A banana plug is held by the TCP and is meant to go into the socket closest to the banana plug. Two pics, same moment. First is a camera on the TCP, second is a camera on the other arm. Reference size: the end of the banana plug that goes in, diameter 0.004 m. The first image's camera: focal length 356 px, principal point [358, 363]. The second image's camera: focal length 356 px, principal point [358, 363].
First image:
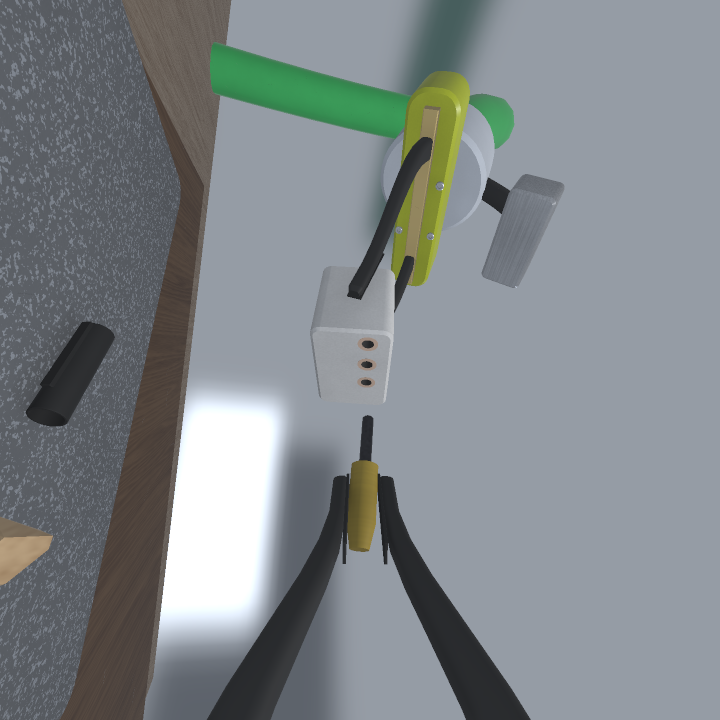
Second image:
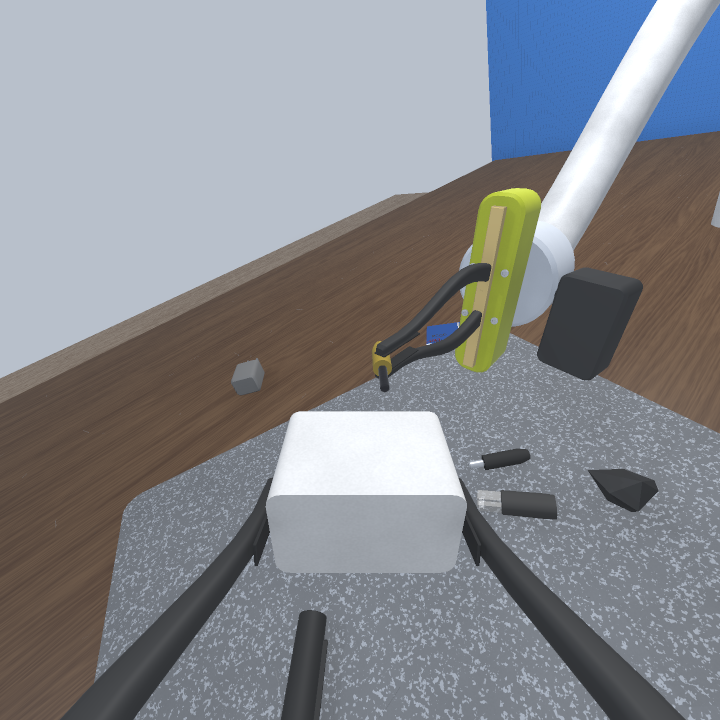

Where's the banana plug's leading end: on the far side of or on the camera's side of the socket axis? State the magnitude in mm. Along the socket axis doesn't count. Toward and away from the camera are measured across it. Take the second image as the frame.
camera's side, 2 mm
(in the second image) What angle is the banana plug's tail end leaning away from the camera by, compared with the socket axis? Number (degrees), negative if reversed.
0.0
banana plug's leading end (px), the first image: [368, 417]
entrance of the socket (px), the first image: [366, 364]
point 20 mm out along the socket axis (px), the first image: [363, 407]
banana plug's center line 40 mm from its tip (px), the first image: [359, 539]
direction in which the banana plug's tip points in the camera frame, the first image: [0.08, -0.79, 0.61]
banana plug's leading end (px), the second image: [385, 388]
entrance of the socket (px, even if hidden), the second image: [381, 431]
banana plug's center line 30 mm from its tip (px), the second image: [380, 356]
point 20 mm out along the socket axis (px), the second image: [378, 400]
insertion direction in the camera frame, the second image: [0.00, 0.46, -0.89]
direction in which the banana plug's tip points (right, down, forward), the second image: [0.00, 0.46, -0.89]
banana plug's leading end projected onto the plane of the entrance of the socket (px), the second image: [389, 427]
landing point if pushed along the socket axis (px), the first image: [371, 360]
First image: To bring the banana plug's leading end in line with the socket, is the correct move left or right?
left
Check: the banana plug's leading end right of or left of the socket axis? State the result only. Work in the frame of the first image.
right
